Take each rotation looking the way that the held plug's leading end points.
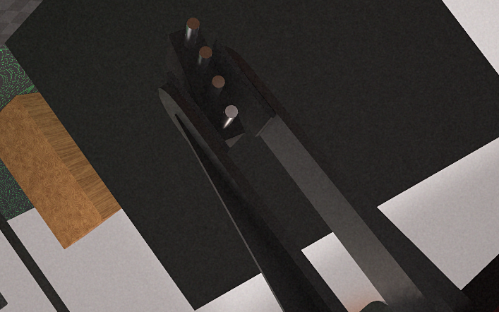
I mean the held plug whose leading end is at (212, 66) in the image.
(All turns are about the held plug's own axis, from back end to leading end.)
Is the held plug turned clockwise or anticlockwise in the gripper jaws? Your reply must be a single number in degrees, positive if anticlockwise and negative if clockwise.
14

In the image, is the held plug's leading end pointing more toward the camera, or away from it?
Toward

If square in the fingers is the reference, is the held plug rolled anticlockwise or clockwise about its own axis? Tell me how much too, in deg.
14° anticlockwise
